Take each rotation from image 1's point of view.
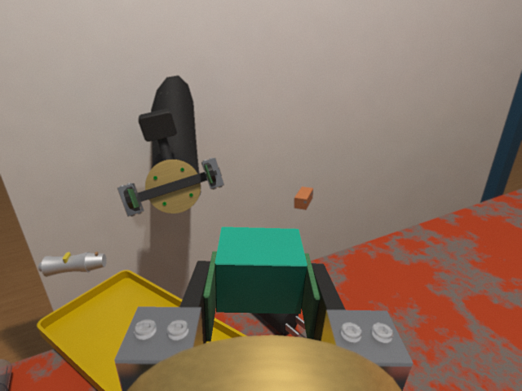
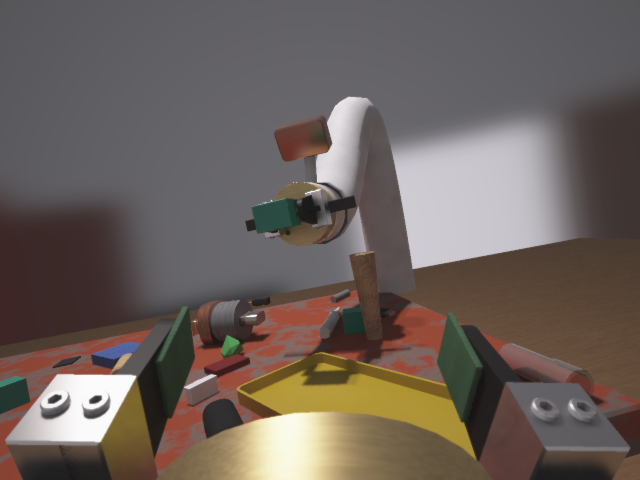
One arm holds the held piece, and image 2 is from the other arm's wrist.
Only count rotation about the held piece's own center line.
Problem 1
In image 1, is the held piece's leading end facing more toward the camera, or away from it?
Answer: away
